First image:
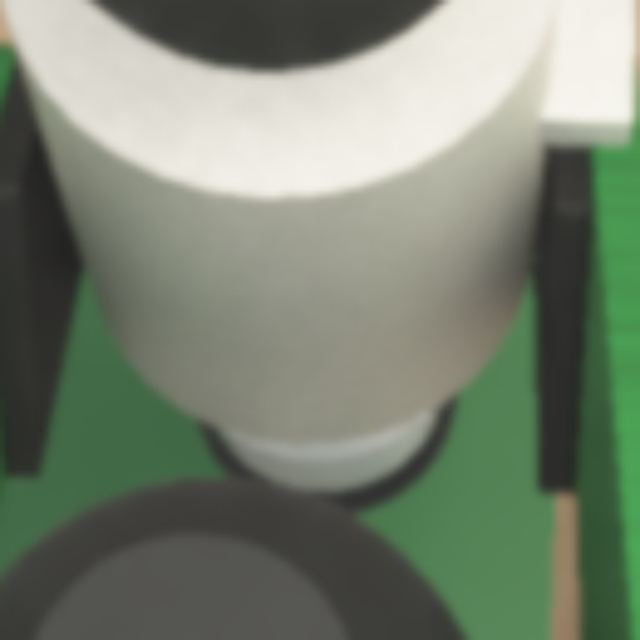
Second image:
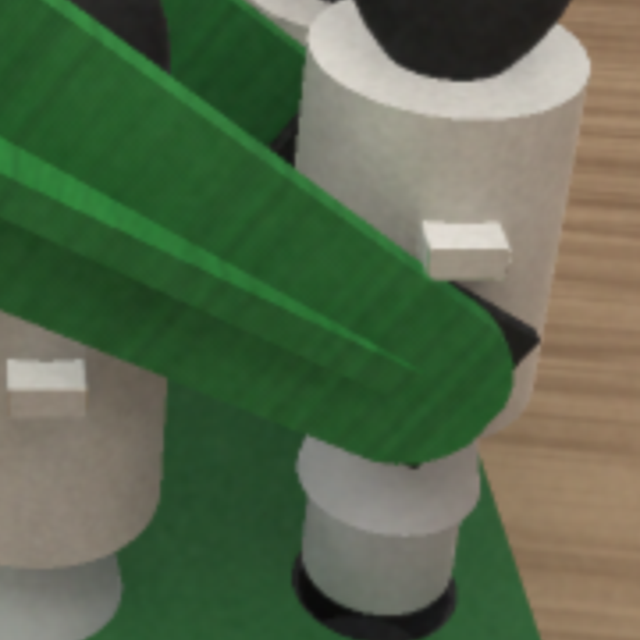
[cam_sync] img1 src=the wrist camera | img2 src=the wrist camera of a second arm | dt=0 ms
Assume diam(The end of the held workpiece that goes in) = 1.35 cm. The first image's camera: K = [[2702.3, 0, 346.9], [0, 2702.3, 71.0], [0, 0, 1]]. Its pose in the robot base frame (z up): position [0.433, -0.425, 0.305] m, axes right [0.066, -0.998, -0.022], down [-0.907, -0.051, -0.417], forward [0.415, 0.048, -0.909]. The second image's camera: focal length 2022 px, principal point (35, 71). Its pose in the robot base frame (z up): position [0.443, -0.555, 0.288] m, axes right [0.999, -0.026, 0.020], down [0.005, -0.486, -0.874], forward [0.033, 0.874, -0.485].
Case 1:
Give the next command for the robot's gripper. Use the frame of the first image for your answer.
It's lined up and straight, so guide it straight in.
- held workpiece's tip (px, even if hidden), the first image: (324, 377)
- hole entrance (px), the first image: (325, 388)
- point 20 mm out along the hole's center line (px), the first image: (314, 264)
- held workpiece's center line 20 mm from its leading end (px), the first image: (311, 247)
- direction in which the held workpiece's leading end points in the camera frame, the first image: [0.02, 0.42, 0.91]
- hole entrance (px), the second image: (374, 584)
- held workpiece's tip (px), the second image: (375, 564)
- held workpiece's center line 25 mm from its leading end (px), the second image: (406, 341)
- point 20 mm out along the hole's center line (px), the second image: (397, 410)
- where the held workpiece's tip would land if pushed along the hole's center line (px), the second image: (372, 584)
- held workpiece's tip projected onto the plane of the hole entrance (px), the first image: (326, 390)
